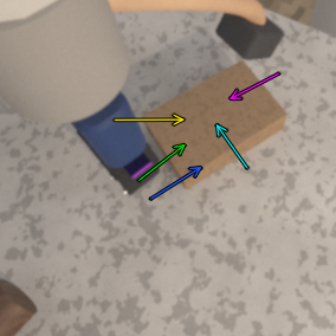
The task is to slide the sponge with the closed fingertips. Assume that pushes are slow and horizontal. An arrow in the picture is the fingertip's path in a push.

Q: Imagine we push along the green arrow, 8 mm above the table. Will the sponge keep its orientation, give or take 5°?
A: Yes
